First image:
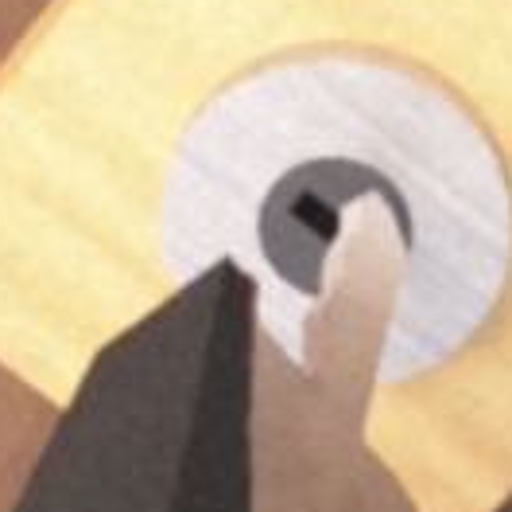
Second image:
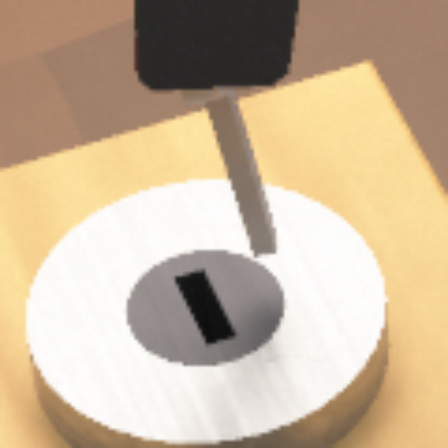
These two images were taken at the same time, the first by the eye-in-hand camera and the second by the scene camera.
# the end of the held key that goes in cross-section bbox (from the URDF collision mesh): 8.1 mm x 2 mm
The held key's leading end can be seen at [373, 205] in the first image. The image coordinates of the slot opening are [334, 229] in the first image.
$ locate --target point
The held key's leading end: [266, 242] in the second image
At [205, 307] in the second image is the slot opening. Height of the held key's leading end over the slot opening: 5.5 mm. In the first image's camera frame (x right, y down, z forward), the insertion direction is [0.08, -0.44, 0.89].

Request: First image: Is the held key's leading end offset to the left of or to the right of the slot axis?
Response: Right
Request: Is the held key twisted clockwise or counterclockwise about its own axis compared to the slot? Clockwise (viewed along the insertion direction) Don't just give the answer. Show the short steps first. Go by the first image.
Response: Across its leading end, its midline runs from [364, 195] to [381, 216]
Matched to the slot, that would run from [362, 197] to [384, 214]
So it's rolled about 13° clockwise
=> Clockwise
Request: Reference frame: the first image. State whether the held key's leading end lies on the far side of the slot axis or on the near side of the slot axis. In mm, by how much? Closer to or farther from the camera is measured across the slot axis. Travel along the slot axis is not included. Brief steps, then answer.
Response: The first image: leading end at [373, 205], slot at [334, 229]
The second image: leading end at [266, 242], slot at [205, 307]
Let g be the gap along the axis, d the offset away from the first image's camera, and s the offset to the right in the first image
s ≈ 3.0 mm
In the first image it looks -2.6 mm out along the axis: 0.41 g + 0.91 d - 0.02 s = -2.6
In the second image it looks 5.1 mm out along the axis: 0.69 g - 0.51 d - 0.51 s = 5.1
Solving: g = 5.7 mm, d = -5.3 mm
=> Near side, 5.3 mm
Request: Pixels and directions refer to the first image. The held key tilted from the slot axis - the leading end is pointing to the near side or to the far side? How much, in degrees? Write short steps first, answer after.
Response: If it were straight, the held key would be seen about 23° from end-on
It's seen about 32° from end-on
Its rear end leans 32 - 23 = 9° to the far side, so its leading end points to the near side
=> Near side, 9°
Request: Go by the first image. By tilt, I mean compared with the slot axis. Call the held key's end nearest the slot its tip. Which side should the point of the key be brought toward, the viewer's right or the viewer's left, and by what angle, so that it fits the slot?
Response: The viewer's left, 3°
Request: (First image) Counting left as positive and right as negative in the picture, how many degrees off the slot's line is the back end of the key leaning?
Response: 3°
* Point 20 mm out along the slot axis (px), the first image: [315, 329]
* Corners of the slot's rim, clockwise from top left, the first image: [306, 188], [382, 248], [362, 270], [286, 210]
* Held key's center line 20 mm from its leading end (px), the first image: [338, 336]
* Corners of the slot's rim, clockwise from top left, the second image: [173, 278], [203, 269], [237, 336], [206, 346]
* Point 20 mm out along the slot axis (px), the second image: [188, 144]
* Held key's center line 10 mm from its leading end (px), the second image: [243, 168]
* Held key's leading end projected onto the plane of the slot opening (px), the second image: [270, 286]
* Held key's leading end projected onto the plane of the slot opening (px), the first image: [377, 181]
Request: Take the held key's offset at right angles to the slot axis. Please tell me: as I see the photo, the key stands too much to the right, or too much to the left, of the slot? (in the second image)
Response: Too much to the right
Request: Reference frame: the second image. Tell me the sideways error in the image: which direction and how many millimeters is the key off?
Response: Right, 5.9 mm
